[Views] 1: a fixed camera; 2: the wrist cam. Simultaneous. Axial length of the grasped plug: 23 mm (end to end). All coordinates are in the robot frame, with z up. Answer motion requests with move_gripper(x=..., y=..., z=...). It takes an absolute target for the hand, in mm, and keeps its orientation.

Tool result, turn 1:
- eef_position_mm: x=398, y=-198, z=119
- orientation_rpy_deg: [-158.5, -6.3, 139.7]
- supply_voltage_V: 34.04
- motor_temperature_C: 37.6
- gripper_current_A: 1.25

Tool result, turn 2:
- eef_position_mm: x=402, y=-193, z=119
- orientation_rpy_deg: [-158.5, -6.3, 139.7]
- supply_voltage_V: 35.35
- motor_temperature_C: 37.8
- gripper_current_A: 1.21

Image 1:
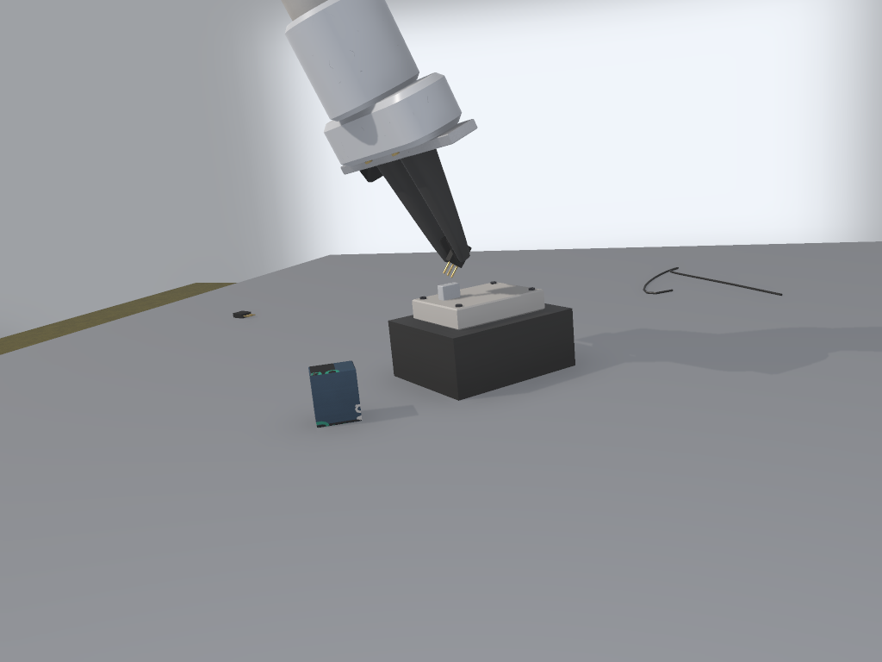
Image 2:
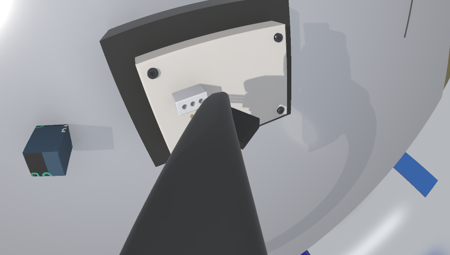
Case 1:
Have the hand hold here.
move_gripper(x=402, y=-193, z=119)

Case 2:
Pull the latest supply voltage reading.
35.35 V

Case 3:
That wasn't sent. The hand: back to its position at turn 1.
move_gripper(x=398, y=-198, z=119)
